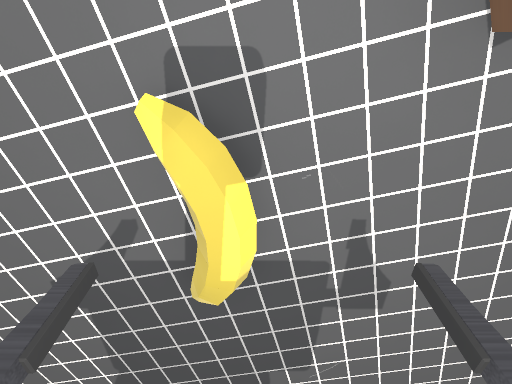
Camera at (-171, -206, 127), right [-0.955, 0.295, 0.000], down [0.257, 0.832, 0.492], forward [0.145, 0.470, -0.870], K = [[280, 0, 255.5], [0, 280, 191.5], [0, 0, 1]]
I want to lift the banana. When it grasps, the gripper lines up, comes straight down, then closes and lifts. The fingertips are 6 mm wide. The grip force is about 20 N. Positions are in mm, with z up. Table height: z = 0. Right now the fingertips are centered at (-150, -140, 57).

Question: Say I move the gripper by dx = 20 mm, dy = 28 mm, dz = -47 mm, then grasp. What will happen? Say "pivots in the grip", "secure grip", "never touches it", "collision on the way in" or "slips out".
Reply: secure grip

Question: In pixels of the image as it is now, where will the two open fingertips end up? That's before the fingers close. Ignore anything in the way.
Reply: (136, 249) and (333, 249)
